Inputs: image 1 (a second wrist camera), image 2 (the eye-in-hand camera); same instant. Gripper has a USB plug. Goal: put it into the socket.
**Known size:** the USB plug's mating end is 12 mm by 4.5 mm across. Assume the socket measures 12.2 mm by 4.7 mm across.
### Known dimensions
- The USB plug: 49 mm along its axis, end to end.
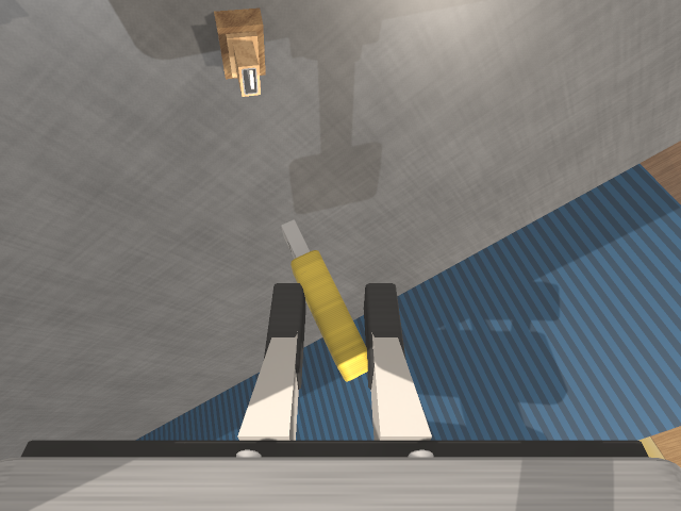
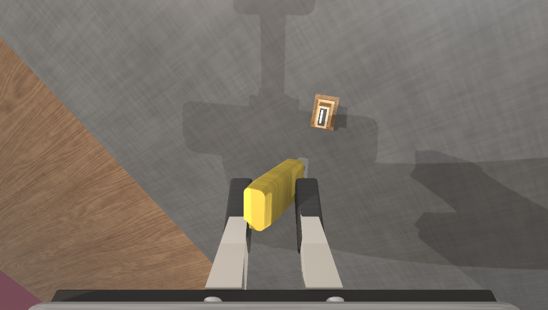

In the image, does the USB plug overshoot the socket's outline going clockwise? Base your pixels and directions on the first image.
No.
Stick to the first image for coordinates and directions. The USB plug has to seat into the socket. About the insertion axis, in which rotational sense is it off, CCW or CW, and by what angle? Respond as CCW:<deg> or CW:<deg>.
CCW:6
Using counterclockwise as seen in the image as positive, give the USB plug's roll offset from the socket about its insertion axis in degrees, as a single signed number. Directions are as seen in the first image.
6
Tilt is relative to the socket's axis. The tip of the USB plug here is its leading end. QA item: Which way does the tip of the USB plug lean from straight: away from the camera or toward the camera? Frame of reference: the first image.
The tip leans 5° toward the camera.
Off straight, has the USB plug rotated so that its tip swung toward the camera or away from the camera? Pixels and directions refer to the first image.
Toward the camera
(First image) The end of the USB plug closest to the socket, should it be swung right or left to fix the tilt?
It should be swung right.
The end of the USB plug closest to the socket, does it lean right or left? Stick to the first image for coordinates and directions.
It leans left.
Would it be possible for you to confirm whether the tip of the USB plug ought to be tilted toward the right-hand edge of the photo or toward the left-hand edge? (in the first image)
It ought to be tilted toward the right-hand edge.
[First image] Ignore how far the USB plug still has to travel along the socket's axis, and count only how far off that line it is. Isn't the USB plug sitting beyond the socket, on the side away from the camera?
No
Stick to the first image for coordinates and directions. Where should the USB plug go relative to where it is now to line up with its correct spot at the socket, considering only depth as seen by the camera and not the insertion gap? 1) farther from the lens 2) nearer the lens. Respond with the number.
1
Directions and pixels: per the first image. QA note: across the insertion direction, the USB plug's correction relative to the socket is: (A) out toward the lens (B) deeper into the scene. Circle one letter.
B
